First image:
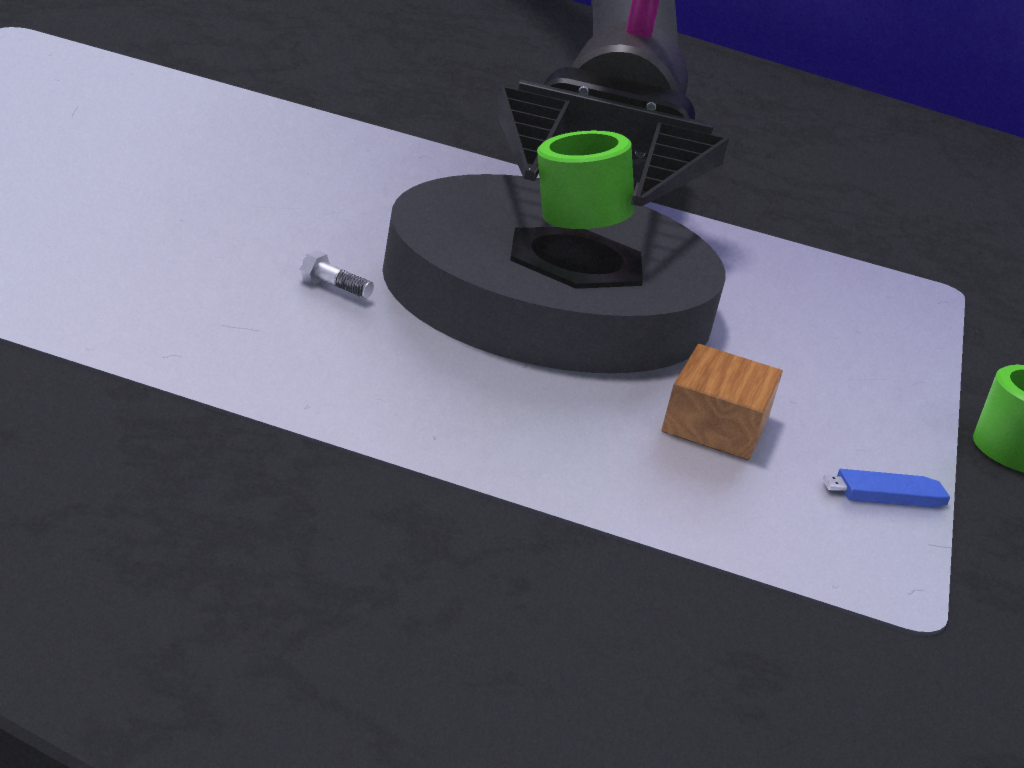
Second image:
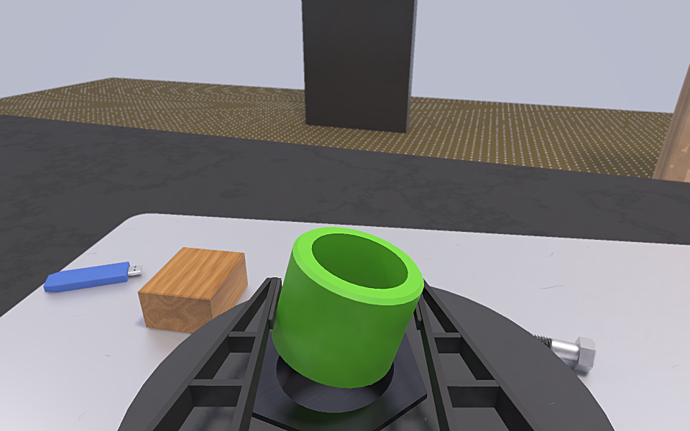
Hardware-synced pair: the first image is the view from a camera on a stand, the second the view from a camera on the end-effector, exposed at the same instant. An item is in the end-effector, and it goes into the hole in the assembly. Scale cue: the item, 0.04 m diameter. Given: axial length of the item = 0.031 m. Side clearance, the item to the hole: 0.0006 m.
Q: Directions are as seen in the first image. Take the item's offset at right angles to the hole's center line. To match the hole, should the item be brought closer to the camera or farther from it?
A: Closer

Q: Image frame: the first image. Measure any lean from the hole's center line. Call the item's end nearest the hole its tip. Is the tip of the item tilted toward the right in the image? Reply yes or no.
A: yes

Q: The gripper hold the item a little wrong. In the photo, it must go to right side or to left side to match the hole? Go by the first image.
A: Left side

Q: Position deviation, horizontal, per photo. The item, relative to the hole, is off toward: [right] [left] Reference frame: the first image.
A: Right
